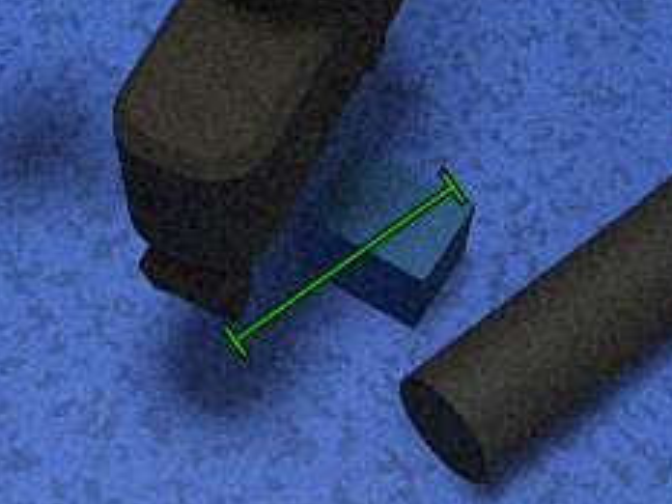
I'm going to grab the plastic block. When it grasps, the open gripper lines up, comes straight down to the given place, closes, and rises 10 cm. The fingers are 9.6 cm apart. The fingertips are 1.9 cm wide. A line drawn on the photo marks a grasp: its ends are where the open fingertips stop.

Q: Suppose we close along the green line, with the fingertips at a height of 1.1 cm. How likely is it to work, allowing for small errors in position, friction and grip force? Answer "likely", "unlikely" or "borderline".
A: likely
